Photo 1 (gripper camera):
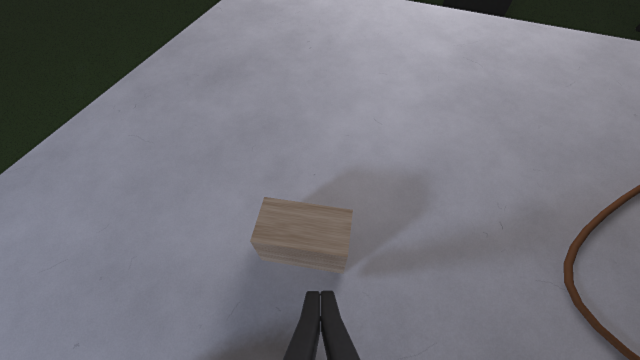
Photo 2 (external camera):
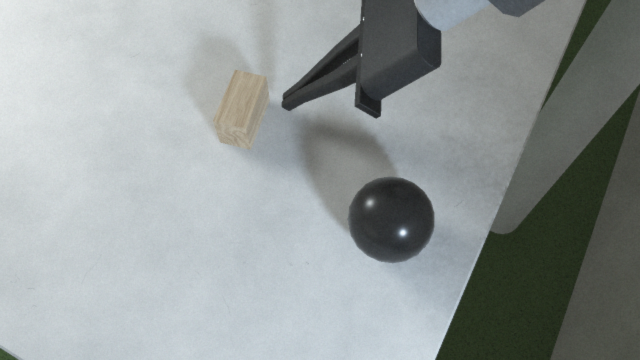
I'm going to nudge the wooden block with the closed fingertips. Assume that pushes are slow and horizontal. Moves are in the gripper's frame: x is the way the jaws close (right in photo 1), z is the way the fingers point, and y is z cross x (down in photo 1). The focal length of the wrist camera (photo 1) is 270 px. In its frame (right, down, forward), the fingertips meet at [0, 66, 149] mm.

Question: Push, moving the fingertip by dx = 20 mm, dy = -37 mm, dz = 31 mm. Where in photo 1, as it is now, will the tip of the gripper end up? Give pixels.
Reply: [350, 218]

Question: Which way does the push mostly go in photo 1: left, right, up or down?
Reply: up

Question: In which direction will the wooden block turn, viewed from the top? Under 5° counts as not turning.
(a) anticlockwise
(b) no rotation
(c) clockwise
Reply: a
